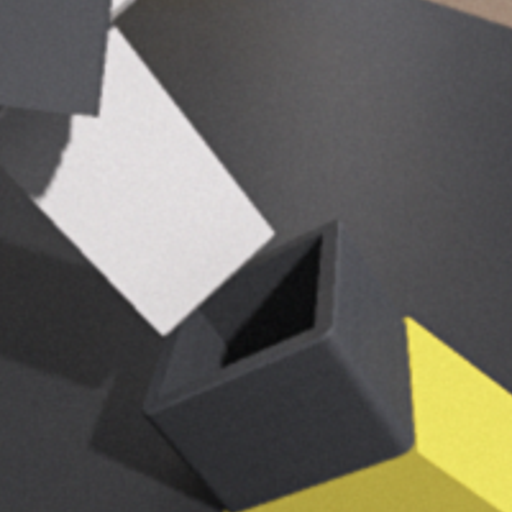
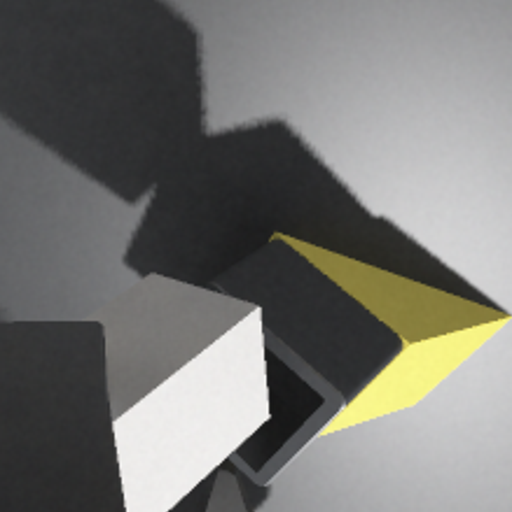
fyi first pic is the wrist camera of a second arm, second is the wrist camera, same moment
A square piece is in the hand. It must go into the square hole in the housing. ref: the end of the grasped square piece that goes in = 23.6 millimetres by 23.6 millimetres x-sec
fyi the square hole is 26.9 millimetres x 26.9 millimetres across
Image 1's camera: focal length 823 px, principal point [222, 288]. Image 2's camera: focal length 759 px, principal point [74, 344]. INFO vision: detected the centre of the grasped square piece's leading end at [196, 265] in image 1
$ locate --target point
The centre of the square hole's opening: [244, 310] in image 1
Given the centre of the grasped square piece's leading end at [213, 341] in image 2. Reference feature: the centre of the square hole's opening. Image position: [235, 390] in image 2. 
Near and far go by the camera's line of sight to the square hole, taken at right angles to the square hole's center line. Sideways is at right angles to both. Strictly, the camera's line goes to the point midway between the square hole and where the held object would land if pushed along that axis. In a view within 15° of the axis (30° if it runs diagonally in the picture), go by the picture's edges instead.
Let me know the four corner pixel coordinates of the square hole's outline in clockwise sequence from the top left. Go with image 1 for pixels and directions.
[189, 297], [323, 232], [314, 327], [158, 396]

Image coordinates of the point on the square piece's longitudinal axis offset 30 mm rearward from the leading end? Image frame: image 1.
[80, 130]

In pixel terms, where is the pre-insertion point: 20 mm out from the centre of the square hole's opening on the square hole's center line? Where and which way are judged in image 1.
[171, 211]

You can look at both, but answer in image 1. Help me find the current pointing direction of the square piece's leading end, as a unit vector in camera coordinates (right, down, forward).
[0.57, 0.66, 0.50]

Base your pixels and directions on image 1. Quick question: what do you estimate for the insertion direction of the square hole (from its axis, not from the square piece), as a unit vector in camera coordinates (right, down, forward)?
[0.55, 0.74, 0.39]

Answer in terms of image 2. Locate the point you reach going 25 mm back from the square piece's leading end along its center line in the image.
[117, 417]

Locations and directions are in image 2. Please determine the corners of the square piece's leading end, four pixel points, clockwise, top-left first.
[159, 275], [259, 306], [268, 408], [175, 370]

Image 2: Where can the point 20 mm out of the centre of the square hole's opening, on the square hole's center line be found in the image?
[172, 442]

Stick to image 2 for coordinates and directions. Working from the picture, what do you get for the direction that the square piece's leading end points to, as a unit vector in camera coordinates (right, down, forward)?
[0.72, -0.50, 0.48]

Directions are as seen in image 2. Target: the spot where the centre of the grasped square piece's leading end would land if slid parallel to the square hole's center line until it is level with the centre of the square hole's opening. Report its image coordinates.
[231, 327]

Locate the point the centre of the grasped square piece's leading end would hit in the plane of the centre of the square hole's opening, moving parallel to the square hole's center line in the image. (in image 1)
[215, 291]

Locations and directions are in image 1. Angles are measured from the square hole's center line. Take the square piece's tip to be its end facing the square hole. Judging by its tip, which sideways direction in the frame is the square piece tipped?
Right

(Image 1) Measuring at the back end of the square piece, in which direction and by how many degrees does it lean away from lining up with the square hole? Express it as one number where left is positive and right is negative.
+4°

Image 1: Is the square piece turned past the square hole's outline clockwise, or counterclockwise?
counterclockwise

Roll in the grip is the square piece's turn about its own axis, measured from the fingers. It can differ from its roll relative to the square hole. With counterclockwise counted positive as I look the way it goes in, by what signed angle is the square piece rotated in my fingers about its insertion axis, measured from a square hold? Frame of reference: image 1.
9°

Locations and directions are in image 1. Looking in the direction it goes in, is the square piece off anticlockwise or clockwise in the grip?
anticlockwise

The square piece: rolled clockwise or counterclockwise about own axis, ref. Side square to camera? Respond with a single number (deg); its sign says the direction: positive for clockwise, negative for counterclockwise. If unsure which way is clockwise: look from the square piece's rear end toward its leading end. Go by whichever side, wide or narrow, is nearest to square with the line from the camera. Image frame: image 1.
-4

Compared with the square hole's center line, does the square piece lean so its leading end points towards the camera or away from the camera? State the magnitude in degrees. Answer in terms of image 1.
Away, 7°

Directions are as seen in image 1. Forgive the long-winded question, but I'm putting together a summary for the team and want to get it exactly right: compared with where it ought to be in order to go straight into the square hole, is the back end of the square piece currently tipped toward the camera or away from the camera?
Toward

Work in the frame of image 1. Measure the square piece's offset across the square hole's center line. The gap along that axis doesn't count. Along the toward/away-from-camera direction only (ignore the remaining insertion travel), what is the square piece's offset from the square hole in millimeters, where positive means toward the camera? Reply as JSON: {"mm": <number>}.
{"mm": -13.4}

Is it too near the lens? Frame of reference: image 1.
No
